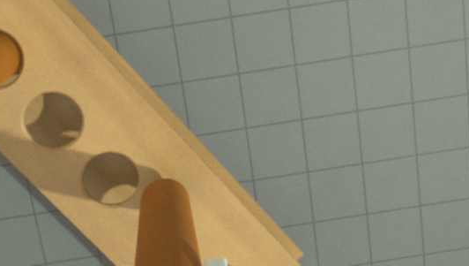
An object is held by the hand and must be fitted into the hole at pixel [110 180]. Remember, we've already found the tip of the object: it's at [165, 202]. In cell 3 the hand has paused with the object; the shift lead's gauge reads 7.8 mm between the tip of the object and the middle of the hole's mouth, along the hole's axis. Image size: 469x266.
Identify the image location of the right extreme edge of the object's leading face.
[189, 206]

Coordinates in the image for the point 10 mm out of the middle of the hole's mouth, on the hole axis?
[105, 195]

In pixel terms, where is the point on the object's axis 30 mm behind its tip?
[167, 247]

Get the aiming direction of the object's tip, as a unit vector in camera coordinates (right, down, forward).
[-0.07, -0.06, 1.00]

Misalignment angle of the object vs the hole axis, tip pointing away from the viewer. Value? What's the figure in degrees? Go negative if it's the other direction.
8

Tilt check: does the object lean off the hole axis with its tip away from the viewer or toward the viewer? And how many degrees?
away, 8 degrees

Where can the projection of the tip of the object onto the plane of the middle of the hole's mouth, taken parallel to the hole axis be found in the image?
[165, 190]

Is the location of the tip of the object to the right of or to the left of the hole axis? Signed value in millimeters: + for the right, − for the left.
17

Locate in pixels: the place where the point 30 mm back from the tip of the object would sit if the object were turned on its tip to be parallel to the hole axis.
[161, 262]

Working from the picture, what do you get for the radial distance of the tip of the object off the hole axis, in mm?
17 mm
